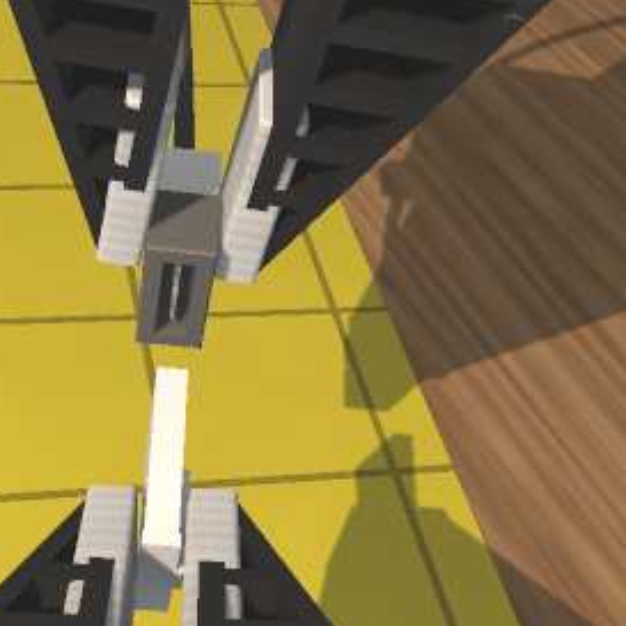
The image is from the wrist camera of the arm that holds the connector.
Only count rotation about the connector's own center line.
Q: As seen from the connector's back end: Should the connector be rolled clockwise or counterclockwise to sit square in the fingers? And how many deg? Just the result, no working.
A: Counterclockwise, 5 degrees
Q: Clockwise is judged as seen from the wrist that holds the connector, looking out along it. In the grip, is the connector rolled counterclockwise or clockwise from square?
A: Clockwise
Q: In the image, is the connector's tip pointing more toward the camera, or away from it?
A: Away
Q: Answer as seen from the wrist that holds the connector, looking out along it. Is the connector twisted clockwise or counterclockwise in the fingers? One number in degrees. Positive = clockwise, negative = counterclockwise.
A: 5
